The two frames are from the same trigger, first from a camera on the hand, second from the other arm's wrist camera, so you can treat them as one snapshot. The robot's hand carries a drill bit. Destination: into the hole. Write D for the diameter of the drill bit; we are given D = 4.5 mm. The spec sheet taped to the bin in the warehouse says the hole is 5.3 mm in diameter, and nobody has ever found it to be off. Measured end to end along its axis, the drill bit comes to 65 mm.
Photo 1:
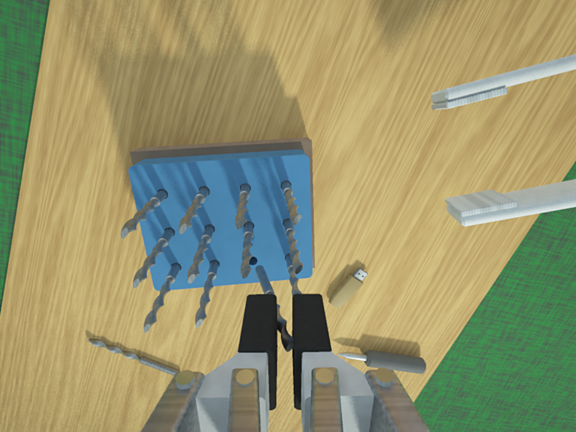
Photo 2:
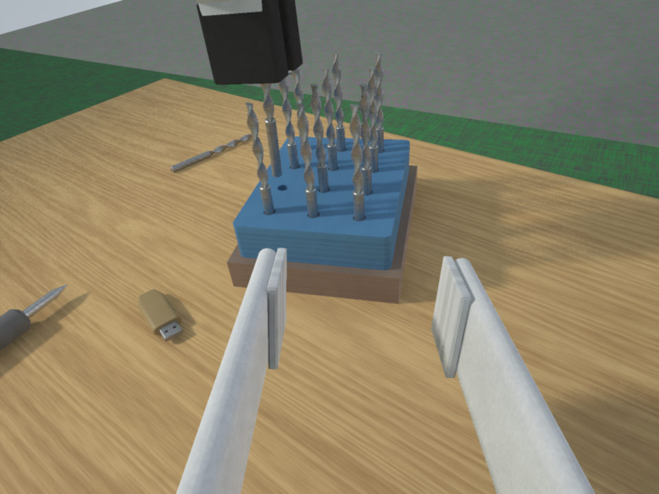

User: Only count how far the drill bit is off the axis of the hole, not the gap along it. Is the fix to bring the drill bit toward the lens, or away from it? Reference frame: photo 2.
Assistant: Away from the lens, 3 mm.
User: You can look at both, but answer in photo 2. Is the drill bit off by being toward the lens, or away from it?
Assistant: Toward the lens, 3 mm.
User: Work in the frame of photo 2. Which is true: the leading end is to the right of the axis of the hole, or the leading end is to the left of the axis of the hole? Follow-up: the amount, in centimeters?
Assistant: left, 0.2 cm
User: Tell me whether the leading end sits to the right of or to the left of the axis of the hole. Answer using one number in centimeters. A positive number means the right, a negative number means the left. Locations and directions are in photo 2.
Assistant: -0.2
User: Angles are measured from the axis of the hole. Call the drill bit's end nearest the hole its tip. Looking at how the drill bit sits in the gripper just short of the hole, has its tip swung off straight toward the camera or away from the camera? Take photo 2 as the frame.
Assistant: Its tip has swung 10° away from the camera.
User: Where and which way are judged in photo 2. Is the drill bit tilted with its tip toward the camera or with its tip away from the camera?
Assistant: It's tilted 10° with its tip away from the camera.
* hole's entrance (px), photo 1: (252,260)
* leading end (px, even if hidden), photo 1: (259,268)
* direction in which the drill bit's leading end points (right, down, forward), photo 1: [-0.24, -0.23, 0.94]
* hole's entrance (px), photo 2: (283,187)
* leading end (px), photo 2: (277,174)
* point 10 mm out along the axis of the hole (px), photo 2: (280,169)
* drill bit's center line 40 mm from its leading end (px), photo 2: (266,95)
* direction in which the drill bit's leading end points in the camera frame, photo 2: [0.02, 0.66, 0.75]
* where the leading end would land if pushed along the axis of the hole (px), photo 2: (280,191)
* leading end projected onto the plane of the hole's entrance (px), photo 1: (259,260)
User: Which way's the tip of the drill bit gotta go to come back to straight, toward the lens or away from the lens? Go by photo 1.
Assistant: Toward
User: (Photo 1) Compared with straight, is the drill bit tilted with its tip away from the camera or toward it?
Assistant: It's tilted with its tip away from the camera.
